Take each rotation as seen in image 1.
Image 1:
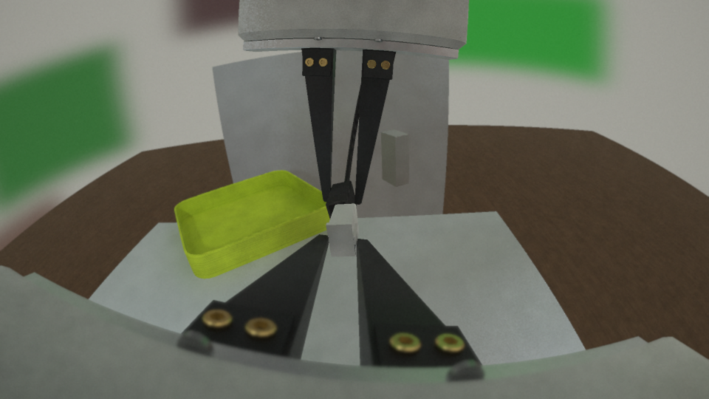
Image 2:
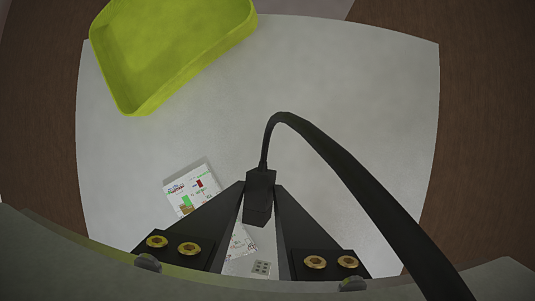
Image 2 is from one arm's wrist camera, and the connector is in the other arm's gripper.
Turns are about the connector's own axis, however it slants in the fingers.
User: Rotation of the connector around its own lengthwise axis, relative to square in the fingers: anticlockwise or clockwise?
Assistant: Anticlockwise
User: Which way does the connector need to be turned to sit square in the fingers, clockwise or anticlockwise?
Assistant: Clockwise
